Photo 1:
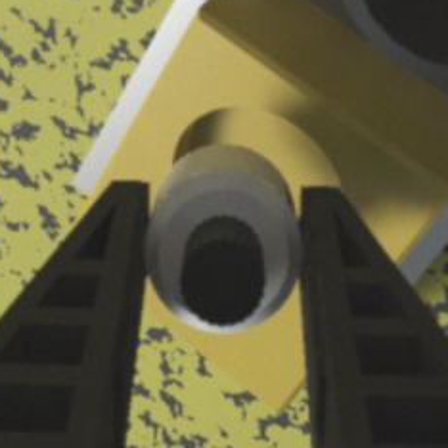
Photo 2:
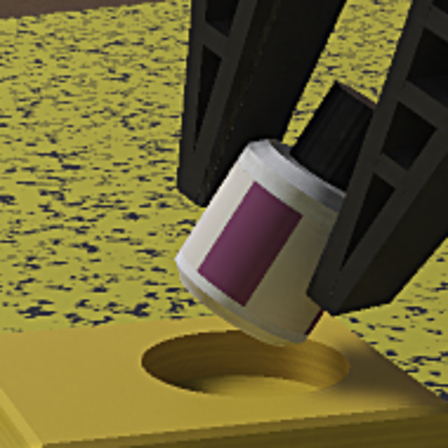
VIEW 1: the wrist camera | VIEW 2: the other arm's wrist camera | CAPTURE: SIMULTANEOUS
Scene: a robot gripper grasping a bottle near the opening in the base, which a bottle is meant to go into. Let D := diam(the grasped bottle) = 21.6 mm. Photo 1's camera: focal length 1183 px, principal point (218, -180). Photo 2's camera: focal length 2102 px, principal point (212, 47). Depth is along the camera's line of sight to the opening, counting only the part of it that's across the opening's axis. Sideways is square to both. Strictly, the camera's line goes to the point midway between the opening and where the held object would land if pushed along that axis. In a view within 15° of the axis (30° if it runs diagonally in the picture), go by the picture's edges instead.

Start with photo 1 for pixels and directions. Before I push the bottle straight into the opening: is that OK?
Not yet. Tilt the bottle's back end 8 degrees left and 30 degrees away from the camera, pivoting on its leading end. Then slide it straight in.
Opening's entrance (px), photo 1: (255, 190)
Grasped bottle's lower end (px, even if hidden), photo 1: (224, 212)
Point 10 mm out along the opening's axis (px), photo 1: (231, 226)
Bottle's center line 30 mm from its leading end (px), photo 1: (223, 271)
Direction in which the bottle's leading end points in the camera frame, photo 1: [0.01, 0.08, 1.00]
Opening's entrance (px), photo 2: (245, 362)
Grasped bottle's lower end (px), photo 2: (233, 309)
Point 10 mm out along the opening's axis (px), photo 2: (247, 293)
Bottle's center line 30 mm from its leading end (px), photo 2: (348, 131)
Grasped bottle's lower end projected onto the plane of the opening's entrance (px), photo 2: (232, 358)
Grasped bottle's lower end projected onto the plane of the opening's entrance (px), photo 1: (241, 187)
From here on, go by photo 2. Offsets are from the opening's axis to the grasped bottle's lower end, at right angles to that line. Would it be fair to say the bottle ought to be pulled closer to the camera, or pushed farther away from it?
pulled
